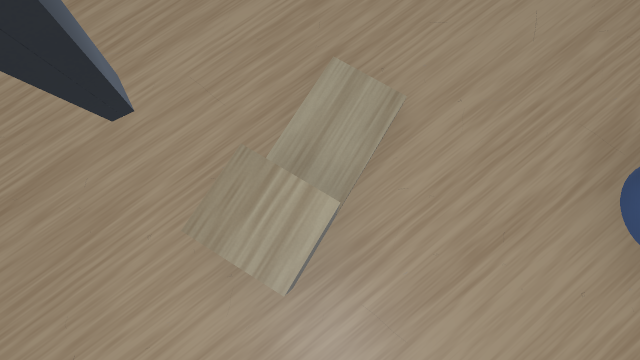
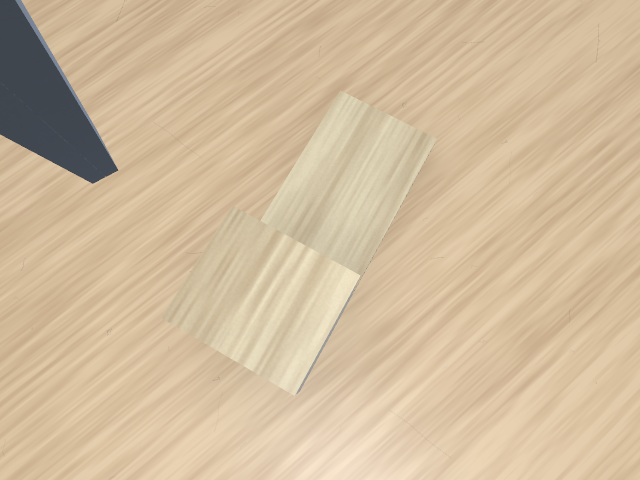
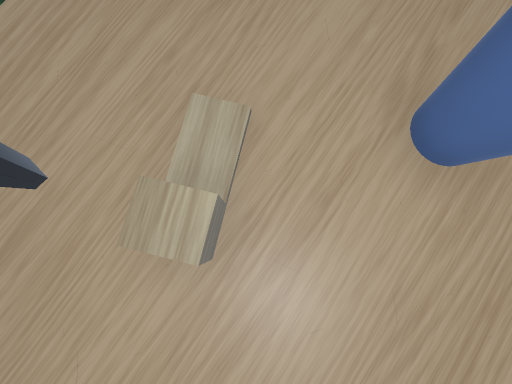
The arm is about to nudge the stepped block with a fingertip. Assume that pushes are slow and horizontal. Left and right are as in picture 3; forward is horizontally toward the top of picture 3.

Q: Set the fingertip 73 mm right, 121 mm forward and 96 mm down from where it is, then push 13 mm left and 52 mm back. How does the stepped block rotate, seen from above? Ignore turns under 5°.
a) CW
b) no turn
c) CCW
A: b
